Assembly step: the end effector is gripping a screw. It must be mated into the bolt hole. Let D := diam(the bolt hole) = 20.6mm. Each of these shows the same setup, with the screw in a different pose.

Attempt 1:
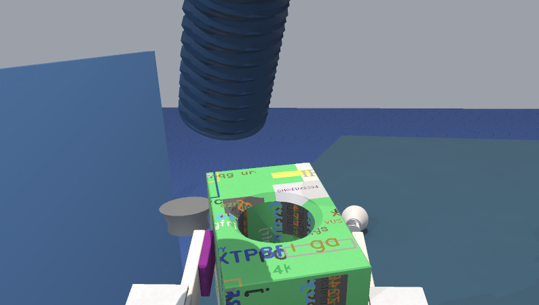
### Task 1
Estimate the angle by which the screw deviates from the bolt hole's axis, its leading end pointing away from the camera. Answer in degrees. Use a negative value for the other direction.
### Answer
17
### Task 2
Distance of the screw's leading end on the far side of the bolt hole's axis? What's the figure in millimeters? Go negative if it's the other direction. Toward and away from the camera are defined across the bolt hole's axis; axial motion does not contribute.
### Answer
-6.4
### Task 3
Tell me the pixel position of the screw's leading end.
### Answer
(223, 113)
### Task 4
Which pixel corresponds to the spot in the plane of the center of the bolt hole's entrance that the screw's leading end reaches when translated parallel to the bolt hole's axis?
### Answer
(230, 231)

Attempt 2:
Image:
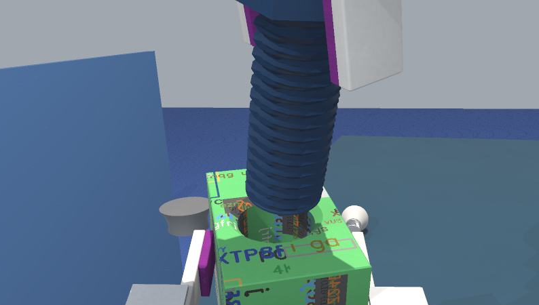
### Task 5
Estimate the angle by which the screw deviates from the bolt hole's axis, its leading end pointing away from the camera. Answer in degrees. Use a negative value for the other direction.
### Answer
10
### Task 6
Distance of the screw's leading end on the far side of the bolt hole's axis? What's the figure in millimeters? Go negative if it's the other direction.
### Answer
-1.6
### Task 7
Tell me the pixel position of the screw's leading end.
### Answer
(283, 191)
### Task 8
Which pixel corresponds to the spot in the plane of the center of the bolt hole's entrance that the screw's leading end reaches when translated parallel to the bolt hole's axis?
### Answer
(283, 218)

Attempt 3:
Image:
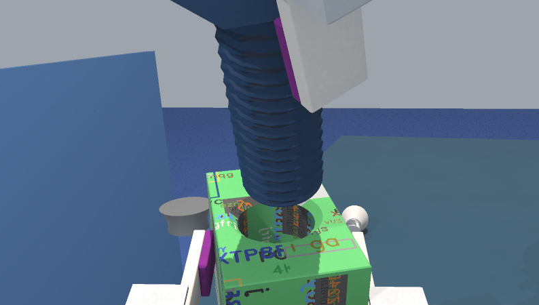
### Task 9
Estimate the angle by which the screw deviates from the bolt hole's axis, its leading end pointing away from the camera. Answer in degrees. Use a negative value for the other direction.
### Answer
18
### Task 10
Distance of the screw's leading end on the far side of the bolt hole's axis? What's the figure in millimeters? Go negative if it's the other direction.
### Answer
-5.1
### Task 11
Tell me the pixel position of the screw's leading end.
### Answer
(282, 178)
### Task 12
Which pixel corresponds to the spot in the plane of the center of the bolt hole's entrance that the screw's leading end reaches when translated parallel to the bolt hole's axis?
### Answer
(283, 225)

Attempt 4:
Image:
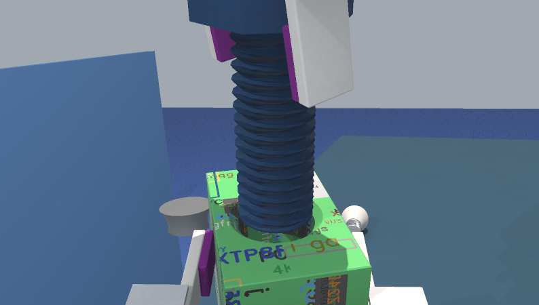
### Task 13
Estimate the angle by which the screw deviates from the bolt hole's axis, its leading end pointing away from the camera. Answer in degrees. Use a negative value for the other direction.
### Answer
0
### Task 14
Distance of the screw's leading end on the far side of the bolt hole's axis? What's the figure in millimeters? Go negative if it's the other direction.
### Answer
0.0
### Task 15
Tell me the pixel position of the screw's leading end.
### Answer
(276, 213)
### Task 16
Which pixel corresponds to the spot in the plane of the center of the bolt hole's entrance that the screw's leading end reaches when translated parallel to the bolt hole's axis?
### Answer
(276, 215)

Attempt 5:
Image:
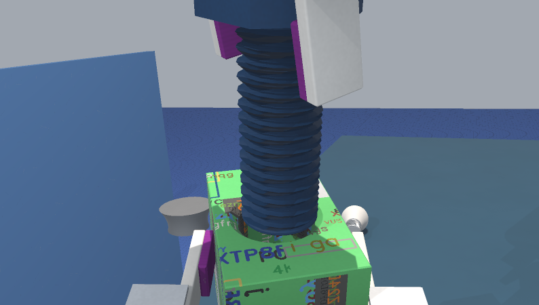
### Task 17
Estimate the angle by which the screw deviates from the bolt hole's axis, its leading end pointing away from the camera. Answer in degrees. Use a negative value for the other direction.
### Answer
0
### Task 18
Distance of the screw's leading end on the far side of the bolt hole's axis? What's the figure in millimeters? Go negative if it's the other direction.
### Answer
-2.9
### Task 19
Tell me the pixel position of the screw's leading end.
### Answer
(279, 215)
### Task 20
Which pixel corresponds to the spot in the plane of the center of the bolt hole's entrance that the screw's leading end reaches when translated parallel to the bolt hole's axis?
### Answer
(279, 221)
